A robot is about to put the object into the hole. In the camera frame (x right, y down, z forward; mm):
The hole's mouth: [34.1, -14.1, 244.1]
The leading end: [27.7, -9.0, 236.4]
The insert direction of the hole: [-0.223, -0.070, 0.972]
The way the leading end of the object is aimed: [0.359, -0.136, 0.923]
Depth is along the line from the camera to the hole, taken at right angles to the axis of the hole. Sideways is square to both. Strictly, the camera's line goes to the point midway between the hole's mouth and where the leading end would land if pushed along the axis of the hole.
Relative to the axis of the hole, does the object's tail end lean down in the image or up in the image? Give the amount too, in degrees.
down, 6°

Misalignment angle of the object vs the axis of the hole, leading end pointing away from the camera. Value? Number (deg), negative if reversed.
34

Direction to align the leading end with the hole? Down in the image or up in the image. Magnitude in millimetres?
up, 5.1 mm

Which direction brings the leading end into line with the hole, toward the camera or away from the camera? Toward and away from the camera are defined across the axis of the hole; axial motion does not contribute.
away
